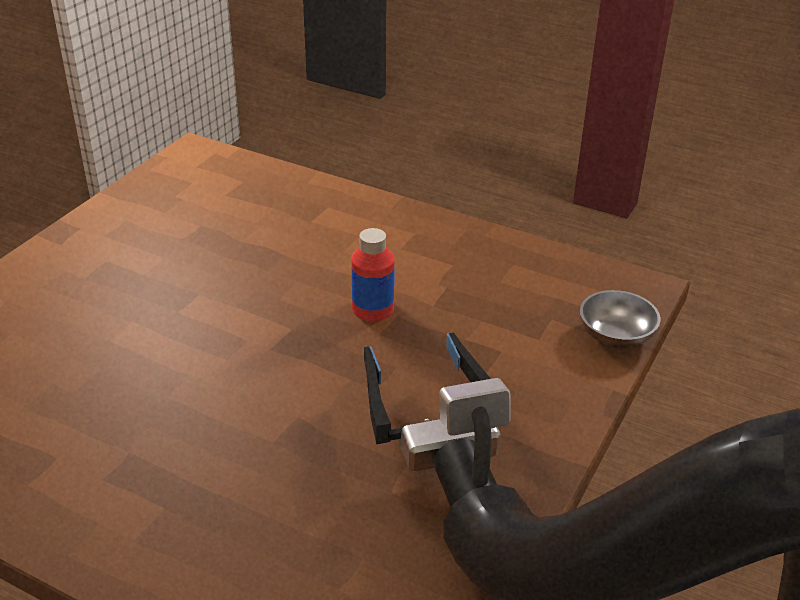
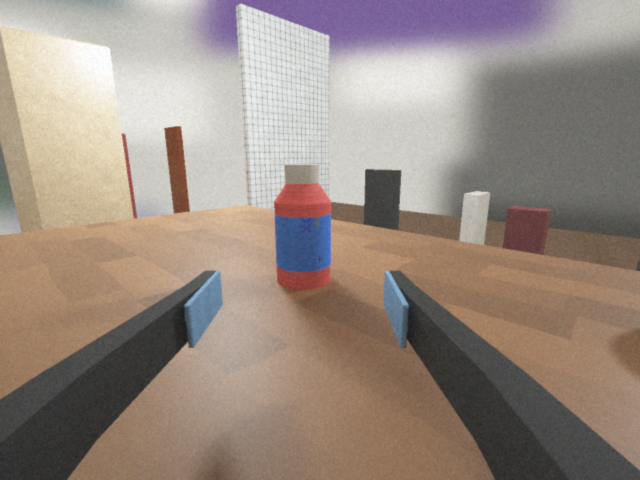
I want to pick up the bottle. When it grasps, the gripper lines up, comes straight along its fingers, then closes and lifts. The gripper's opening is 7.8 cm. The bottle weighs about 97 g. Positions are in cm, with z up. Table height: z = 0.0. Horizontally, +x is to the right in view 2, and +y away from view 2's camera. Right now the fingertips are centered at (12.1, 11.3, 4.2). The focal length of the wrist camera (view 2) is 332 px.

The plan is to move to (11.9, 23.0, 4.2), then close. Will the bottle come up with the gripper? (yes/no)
yes

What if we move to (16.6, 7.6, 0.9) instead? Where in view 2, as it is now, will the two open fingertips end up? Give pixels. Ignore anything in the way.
(313, 401) and (510, 401)

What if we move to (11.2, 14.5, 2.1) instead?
(225, 301) and (357, 301)

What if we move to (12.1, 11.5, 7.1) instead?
(218, 229) and (385, 228)

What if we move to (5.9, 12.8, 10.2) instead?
(91, 161) and (253, 160)
